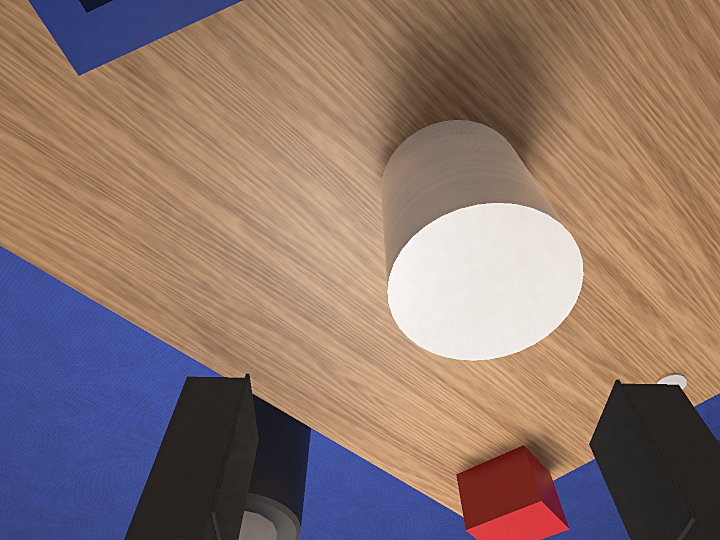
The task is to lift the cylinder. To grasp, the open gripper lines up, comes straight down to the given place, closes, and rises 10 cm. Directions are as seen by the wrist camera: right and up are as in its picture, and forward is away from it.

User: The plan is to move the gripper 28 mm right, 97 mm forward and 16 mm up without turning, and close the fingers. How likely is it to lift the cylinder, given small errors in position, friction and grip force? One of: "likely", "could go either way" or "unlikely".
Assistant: could go either way

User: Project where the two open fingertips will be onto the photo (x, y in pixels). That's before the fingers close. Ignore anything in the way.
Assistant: (367, 308) and (559, 311)

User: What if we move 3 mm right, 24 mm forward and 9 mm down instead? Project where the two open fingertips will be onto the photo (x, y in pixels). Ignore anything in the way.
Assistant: (282, 418) and (572, 423)

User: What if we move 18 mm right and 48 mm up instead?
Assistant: (331, 205) and (677, 211)
